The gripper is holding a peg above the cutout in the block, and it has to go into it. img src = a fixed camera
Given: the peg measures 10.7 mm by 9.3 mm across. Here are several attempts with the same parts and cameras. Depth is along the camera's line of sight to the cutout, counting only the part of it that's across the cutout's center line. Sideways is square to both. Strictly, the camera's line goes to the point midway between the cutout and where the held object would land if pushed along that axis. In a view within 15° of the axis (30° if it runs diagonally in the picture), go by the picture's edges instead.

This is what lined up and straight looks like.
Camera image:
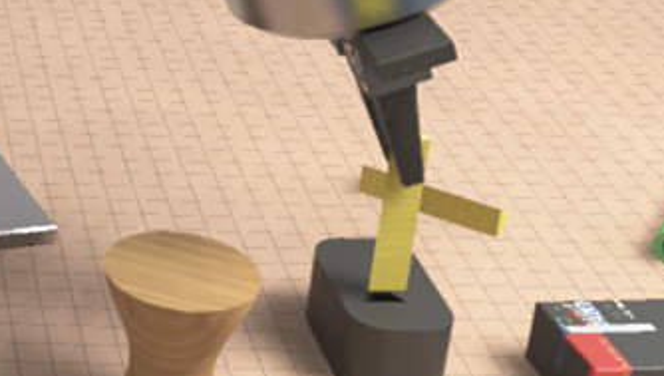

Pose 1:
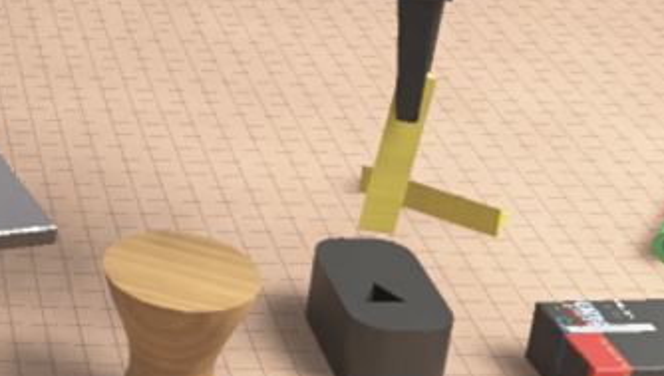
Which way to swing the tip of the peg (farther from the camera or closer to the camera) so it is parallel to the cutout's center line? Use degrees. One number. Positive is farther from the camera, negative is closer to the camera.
2

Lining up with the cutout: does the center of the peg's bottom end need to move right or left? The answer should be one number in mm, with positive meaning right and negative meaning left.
6

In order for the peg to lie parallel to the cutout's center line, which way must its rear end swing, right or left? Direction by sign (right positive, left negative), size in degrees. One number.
-6
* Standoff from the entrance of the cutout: 22 mm

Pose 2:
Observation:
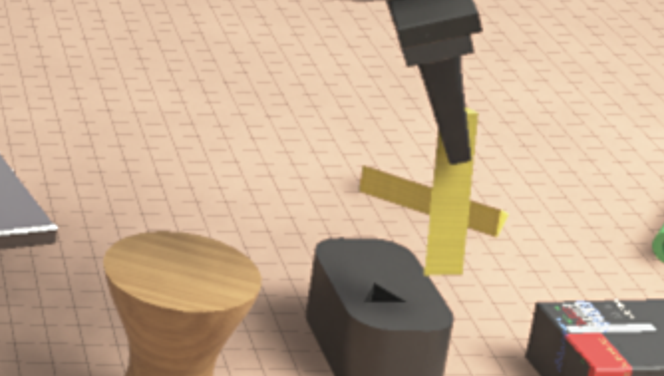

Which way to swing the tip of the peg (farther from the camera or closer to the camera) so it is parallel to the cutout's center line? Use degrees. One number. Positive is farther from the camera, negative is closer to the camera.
3

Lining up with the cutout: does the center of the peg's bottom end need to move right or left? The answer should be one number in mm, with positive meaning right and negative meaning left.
-14

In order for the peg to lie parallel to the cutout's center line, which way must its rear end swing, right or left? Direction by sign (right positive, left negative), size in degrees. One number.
4
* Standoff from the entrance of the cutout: 14 mm

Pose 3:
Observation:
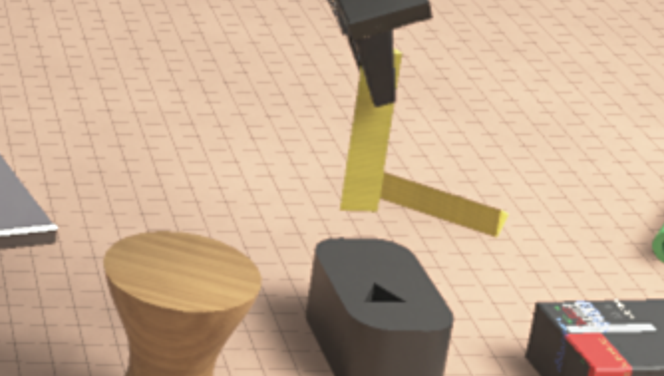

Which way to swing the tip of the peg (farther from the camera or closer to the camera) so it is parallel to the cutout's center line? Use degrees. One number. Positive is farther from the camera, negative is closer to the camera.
0

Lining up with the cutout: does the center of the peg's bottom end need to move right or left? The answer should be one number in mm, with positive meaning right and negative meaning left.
11

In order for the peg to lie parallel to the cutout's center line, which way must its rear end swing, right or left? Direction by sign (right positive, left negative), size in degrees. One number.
0
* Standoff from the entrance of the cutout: 29 mm

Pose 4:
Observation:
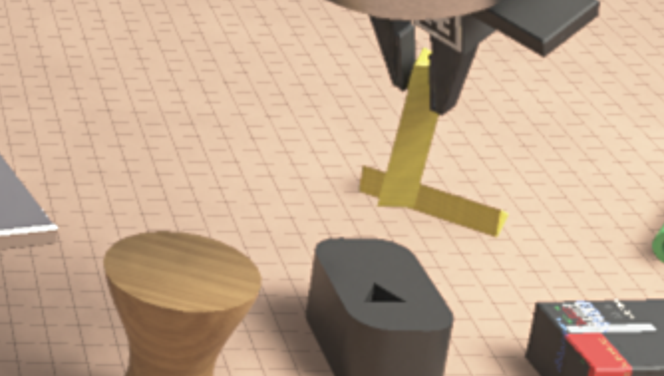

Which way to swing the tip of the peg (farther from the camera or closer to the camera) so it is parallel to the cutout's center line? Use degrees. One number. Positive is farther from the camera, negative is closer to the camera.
-8

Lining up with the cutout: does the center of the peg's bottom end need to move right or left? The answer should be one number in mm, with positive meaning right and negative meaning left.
1

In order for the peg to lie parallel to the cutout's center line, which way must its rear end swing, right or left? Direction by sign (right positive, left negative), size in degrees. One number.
-5
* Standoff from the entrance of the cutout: 27 mm

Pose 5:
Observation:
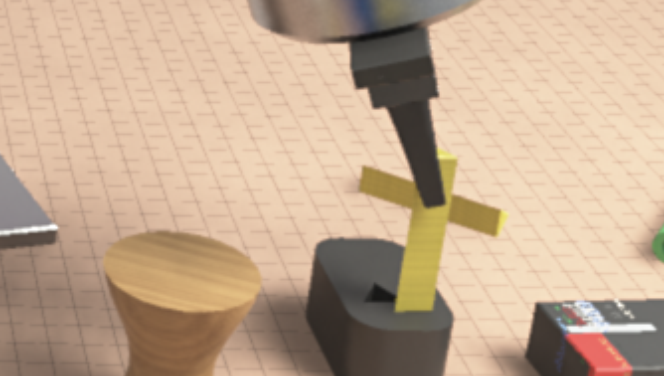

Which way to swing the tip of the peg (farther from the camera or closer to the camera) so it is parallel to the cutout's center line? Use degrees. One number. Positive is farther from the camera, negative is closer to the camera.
0

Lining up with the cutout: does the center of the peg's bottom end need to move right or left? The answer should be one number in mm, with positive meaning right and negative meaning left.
-8

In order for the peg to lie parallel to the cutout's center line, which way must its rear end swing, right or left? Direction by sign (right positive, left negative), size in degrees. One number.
0
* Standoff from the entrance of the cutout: 0 mm

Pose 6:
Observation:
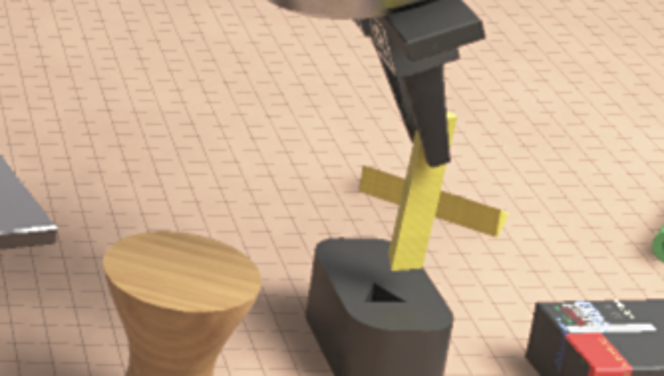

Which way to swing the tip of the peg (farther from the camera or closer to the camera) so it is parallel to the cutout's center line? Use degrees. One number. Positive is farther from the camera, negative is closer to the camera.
2

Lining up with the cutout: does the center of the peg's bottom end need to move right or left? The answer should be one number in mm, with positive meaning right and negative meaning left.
-4

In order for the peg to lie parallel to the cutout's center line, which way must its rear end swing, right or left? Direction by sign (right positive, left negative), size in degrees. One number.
-3
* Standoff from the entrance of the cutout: 6 mm

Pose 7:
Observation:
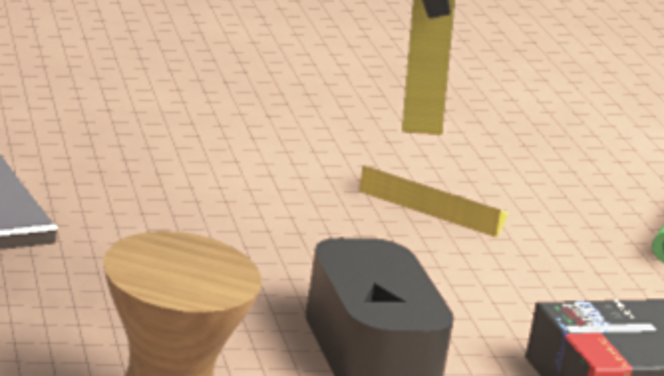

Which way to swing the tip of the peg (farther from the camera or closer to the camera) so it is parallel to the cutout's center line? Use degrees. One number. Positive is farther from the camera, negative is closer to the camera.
-2

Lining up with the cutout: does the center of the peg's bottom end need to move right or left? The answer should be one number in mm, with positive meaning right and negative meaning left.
-3

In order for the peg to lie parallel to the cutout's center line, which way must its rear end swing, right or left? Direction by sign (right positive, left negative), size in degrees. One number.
3
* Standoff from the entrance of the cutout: 56 mm
